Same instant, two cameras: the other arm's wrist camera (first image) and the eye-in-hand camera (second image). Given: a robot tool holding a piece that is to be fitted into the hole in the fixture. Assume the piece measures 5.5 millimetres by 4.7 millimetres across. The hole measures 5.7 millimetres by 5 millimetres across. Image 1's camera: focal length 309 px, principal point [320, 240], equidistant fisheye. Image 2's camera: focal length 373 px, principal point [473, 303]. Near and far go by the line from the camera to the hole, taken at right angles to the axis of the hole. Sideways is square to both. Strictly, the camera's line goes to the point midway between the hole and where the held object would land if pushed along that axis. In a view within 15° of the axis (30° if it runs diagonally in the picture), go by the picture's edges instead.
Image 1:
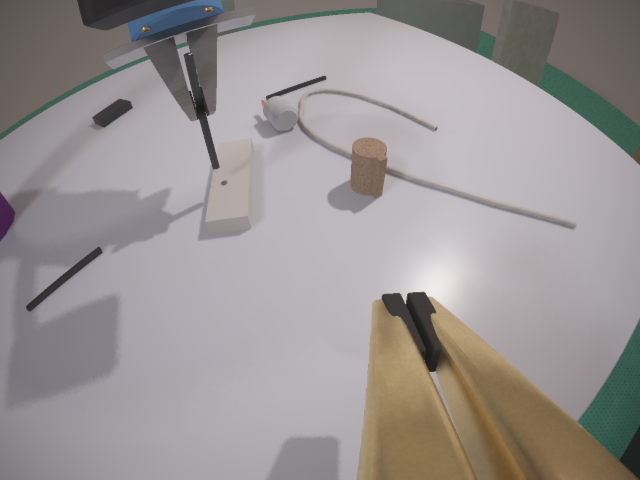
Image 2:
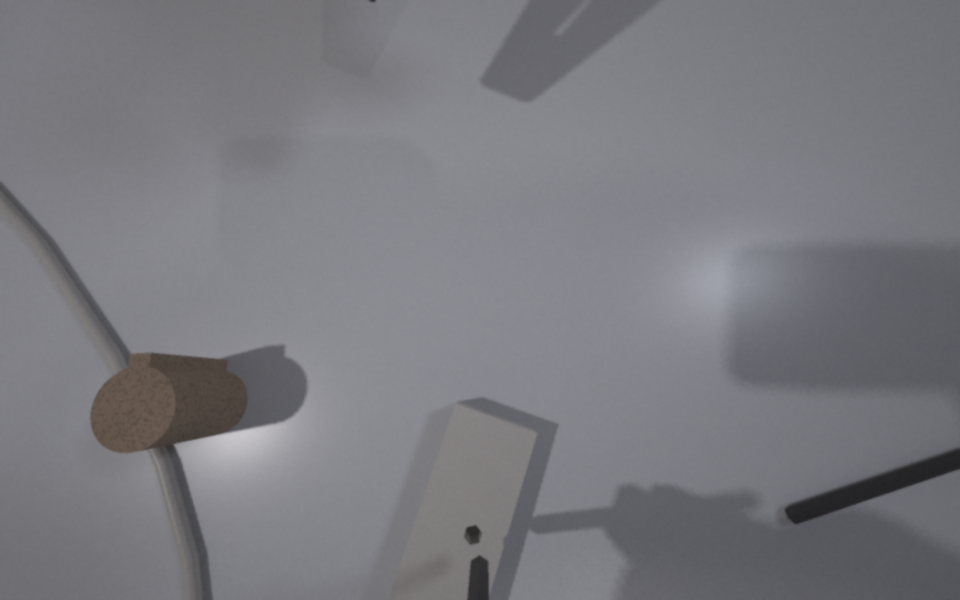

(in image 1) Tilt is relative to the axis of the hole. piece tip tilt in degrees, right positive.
-1.9
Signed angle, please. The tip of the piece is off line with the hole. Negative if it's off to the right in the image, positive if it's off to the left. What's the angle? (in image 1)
1.9°
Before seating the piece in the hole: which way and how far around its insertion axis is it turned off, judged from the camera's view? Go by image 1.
counterclockwise 19.1°
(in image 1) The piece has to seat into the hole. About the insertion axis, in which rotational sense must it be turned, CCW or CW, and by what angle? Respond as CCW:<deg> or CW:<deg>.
CW:19.1
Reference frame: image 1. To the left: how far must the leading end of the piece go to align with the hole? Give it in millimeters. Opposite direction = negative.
-1.9
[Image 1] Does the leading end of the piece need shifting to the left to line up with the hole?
no
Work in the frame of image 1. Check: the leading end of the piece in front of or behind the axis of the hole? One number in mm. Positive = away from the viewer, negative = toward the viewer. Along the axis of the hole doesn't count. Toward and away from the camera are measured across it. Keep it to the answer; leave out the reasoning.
2.8
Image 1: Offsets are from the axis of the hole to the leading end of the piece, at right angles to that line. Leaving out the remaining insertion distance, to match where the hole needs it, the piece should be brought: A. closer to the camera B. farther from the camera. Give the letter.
A
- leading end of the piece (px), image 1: [216, 167]
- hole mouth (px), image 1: [224, 182]
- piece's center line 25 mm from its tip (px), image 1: [207, 136]
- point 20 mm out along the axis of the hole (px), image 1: [216, 160]
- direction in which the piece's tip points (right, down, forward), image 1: [0.00, 0.61, 0.79]
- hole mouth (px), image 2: [473, 534]
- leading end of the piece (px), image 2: [479, 565]
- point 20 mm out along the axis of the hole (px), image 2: [472, 567]
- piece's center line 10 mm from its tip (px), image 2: [478, 585]
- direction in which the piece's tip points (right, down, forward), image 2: [0.03, 0.22, 0.97]
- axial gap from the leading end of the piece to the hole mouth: 12.4 mm
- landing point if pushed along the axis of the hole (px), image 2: [478, 545]
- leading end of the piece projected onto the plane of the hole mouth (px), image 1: [220, 181]
